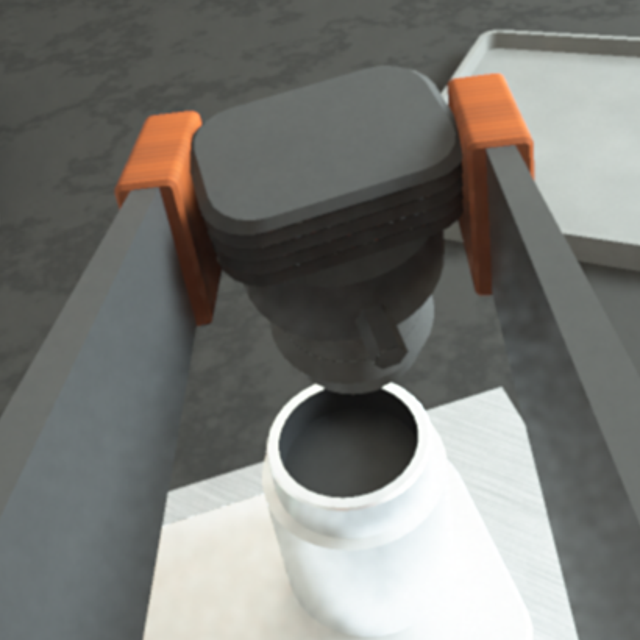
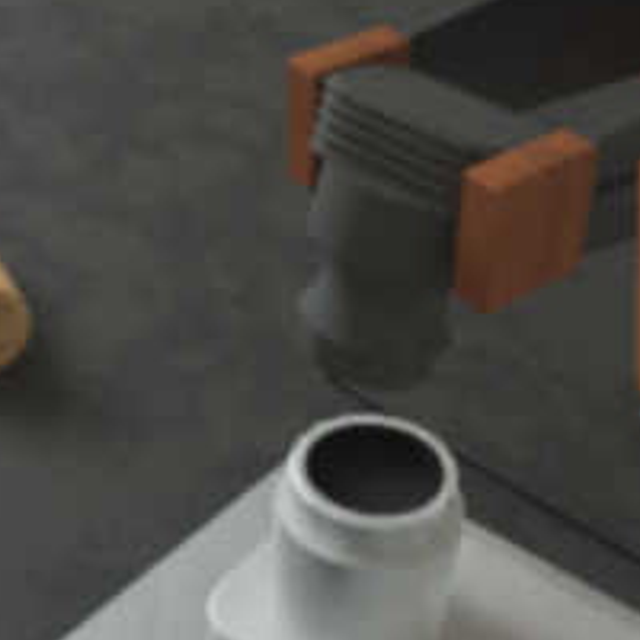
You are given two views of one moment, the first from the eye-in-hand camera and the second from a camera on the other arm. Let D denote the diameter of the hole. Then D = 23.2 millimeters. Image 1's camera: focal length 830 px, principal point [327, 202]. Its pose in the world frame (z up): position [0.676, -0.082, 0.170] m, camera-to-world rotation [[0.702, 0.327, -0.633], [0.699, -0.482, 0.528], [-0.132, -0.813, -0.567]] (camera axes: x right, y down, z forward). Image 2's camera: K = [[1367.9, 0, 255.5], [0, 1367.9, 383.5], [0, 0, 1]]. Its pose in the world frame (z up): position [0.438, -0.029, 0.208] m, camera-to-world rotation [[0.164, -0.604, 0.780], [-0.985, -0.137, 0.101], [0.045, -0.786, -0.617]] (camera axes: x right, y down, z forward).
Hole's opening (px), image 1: [348, 436]
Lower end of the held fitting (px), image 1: [355, 335]
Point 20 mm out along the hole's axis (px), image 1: [332, 349]
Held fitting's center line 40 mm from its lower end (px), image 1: [323, 143]
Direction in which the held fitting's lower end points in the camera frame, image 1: [0.12, 0.67, 0.74]
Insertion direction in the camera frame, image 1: [0.13, 0.81, 0.57]
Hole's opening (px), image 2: [374, 467]
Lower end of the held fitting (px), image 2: [364, 357]
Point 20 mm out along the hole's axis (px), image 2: [387, 369]
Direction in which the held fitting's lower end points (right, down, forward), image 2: [-0.22, 0.85, 0.49]
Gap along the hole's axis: 20.7 mm
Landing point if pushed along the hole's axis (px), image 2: [352, 458]
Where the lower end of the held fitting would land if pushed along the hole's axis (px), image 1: [369, 426]

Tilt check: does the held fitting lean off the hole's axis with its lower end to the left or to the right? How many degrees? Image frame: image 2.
Left, 9°

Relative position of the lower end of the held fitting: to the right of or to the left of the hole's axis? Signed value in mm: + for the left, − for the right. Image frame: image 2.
+3.7

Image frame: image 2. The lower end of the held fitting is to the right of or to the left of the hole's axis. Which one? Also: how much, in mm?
Left, 3.7 mm

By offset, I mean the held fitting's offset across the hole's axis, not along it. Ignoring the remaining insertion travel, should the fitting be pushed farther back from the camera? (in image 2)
No.

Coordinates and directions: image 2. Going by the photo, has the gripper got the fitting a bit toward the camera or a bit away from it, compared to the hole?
A bit away from the camera, 1.4 mm.

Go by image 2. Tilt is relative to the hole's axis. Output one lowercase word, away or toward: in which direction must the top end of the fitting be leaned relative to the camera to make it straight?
toward

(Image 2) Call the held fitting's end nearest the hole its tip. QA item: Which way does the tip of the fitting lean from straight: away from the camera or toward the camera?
The tip leans 9° toward the camera.

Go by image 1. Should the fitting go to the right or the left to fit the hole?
It should go to the left.

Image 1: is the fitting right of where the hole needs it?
yes
